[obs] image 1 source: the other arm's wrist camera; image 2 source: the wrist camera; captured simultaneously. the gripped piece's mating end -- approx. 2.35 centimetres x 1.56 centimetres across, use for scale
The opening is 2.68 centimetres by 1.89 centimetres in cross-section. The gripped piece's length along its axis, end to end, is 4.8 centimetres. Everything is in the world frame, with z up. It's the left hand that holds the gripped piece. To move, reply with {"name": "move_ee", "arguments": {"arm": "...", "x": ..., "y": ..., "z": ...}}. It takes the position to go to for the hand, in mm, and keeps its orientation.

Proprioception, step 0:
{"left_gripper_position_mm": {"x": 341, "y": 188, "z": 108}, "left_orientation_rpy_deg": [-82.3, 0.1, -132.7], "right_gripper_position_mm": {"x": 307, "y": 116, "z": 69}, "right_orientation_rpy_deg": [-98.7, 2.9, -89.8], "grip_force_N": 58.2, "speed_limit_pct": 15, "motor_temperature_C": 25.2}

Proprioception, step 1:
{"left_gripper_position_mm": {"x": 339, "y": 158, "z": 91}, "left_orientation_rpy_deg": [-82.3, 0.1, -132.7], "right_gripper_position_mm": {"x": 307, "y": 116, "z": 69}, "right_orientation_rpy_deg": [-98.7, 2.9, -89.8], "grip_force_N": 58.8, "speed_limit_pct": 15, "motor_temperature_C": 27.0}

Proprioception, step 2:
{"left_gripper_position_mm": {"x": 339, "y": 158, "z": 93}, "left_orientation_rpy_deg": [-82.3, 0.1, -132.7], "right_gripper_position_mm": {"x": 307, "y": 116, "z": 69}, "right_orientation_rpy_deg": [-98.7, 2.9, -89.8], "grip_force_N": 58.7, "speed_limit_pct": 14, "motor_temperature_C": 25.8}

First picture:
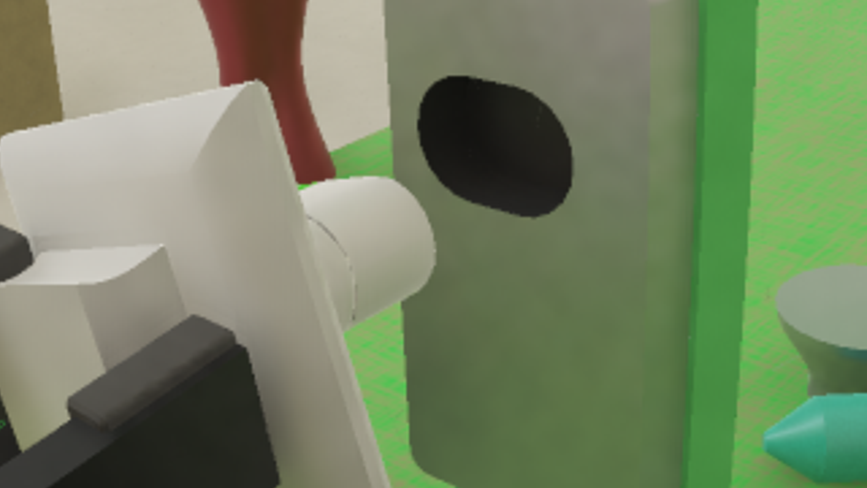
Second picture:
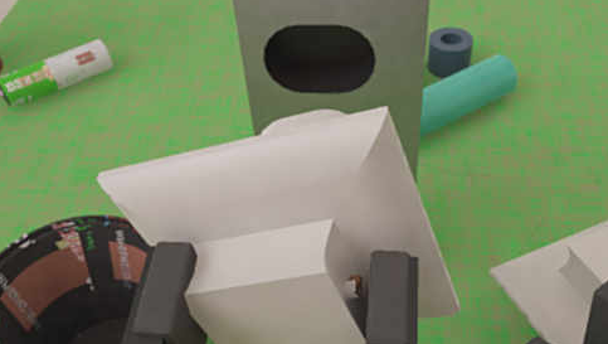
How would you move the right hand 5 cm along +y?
{"name": "move_ee", "arguments": {"arm": "right", "x": 307, "y": 166, "z": 69}}
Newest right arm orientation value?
[-98.7, 2.9, -89.8]
